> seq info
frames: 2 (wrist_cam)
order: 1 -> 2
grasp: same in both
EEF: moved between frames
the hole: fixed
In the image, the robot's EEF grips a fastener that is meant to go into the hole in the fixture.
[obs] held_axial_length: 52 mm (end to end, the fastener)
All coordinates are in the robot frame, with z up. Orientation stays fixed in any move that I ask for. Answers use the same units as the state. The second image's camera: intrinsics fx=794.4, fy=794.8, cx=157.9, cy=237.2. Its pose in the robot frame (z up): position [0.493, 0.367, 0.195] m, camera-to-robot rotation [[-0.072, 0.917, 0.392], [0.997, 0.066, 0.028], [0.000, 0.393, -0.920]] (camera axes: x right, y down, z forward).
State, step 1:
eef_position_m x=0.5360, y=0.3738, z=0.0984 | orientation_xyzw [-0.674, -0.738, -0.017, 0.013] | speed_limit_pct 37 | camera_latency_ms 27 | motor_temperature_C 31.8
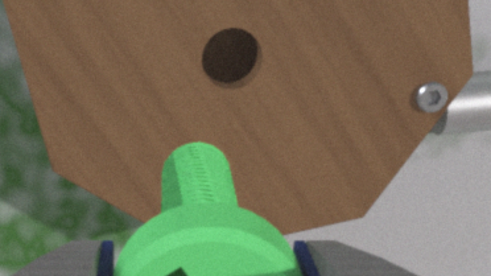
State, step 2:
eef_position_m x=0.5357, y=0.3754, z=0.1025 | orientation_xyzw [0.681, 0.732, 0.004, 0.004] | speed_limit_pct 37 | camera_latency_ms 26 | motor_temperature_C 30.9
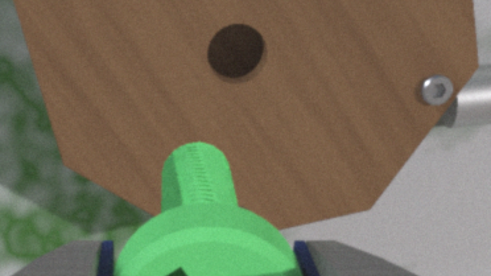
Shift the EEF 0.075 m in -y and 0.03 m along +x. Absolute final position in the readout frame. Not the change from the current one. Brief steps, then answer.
Now at x=0.5357, y=0.3754, z=0.1025
Move by x=0.0300, y=-0.0750, z=0.0000
x: 0.5357 + 0.0300 = 0.5657
y: 0.3754 - 0.0750 = 0.3004
z: 0.1025 + 0.0000 = 0.1025
Final answer: x=0.5657, y=0.3004, z=0.1025
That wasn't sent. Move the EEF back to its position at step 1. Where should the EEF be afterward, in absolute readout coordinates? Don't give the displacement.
x=0.5360, y=0.3738, z=0.0984
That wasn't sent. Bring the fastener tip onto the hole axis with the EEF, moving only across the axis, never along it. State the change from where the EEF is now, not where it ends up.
x=-0.0136, y=0.0094, z=0.0000
